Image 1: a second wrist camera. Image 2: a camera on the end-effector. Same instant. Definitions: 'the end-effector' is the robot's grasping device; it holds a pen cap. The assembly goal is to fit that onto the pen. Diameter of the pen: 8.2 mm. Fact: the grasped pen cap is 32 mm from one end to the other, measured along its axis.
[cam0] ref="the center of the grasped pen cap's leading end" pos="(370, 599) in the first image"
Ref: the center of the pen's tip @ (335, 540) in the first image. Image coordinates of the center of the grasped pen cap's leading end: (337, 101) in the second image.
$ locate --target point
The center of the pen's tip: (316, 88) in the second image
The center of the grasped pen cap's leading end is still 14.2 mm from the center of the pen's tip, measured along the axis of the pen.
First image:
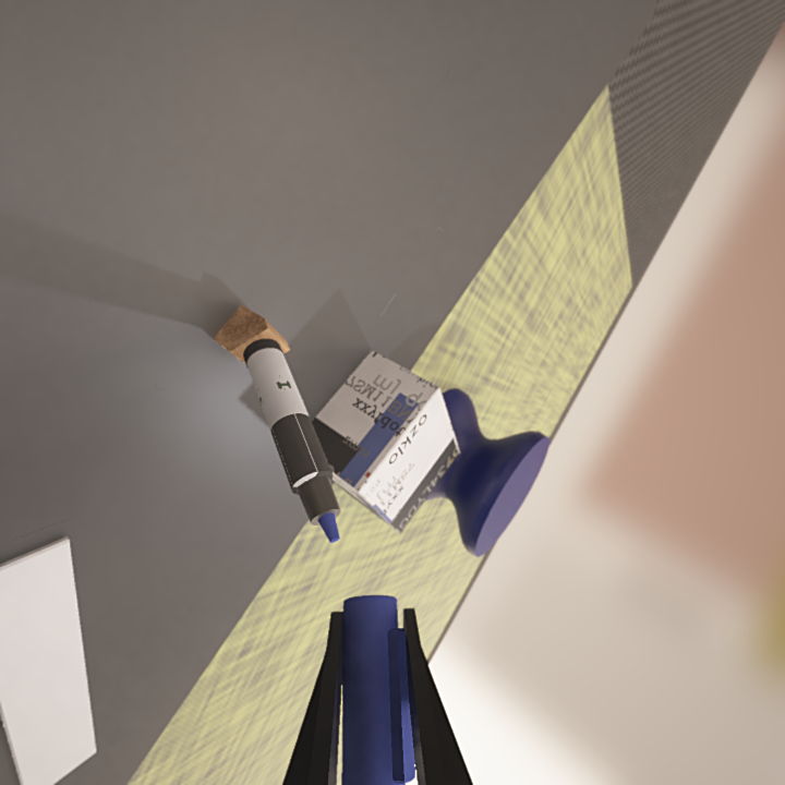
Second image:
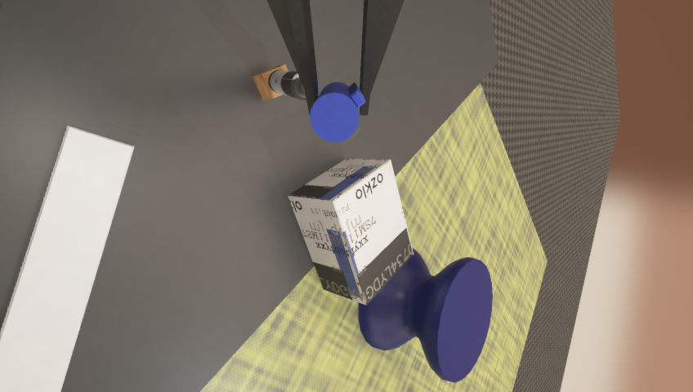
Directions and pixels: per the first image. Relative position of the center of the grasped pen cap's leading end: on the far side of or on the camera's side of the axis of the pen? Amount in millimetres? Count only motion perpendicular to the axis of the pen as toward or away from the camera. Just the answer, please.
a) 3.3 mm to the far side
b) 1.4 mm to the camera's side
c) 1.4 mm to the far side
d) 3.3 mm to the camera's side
a

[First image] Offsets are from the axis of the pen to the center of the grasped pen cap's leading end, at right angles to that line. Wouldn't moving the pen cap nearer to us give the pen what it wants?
Yes

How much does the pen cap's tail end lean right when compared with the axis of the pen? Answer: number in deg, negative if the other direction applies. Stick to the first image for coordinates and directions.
-22

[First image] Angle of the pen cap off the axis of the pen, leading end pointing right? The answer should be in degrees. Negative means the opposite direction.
22

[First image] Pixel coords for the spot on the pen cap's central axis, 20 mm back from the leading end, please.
(372, 709)

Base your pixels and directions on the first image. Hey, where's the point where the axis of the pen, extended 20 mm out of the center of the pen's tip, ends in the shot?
(369, 629)

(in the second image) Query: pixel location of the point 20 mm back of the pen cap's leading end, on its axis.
(335, 110)

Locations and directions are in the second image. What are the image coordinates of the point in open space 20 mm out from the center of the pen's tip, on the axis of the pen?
(336, 92)

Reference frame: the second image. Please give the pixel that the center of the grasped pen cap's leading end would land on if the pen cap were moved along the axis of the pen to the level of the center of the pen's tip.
(323, 97)

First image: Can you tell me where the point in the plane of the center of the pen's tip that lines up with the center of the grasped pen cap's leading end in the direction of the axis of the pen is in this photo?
(346, 539)

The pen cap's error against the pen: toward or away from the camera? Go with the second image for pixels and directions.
Away

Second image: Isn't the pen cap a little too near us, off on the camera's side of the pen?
No
